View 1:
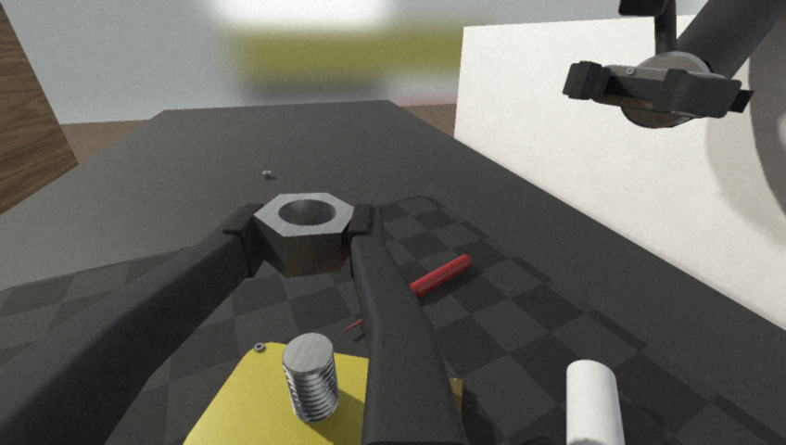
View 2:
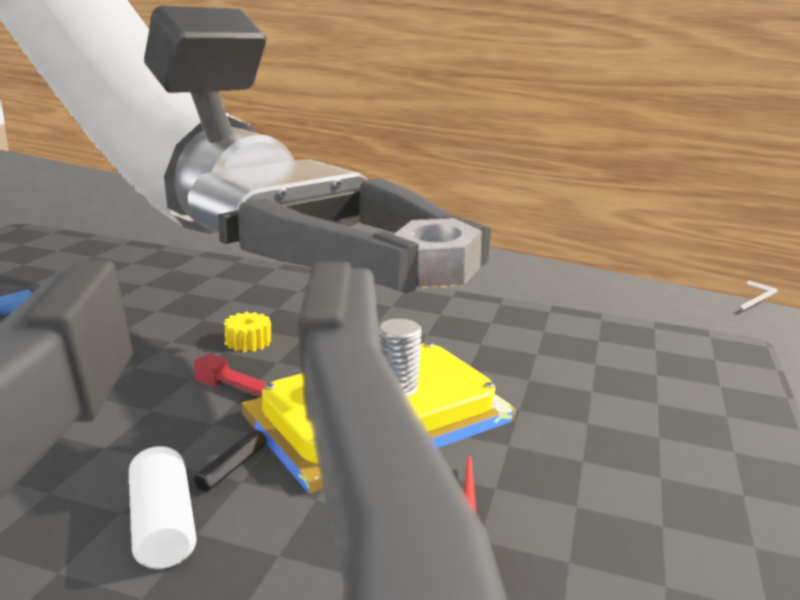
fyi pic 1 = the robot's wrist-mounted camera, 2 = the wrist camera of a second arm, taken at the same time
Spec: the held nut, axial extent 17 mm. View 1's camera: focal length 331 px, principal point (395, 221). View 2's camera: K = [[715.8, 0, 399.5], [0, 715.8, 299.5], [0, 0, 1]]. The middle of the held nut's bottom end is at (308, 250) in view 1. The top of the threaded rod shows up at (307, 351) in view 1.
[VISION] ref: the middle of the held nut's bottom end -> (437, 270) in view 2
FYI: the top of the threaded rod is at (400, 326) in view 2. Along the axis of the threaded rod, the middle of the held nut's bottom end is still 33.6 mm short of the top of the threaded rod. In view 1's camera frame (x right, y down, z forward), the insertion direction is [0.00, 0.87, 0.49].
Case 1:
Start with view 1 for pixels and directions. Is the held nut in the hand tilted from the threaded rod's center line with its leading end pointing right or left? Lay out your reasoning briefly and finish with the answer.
Leading end at (308, 250)
10 mm back along its center line: (308, 228)
If it were straight, that would be at (305, 228)
The difference has a component of 2.8 px right
At about 2.74 px/mm, that's 2.8 / 2.74 = 1.0 mm
Its back end leans asin(1.0 / 10) = 6° that way, so its leading end points left
=> Left
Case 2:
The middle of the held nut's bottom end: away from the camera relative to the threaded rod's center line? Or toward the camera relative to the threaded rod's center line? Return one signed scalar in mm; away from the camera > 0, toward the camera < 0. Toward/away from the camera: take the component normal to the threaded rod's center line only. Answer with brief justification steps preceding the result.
View 1: leading end at (308, 250), threaded rod at (307, 351)
View 2: leading end at (437, 270), threaded rod at (400, 326)
Let g be the gap along the axis, d the offset away from view 1's camera, and s the offset to the right in view 1
s ≈ 6.5 mm
In view 1 it looks 36.3 mm out along the axis: 0.66 g + 0.75 d - 0.03 s = 36.3
In view 2 it looks 24.7 mm out along the axis: 0.91 g - 0.18 d - 0.38 s = 24.7
Solving: g = 33.6 mm, d = 19.1 mm
=> 19.1
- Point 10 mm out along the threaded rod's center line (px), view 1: (304, 332)
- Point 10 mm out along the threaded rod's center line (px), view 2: (401, 306)
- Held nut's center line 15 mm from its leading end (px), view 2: (437, 237)
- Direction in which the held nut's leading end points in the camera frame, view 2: [0.03, 0.89, 0.45]
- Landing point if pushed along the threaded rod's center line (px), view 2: (432, 341)
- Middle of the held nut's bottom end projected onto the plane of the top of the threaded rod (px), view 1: (318, 313)
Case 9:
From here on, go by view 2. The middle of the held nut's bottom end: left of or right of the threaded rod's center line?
Right
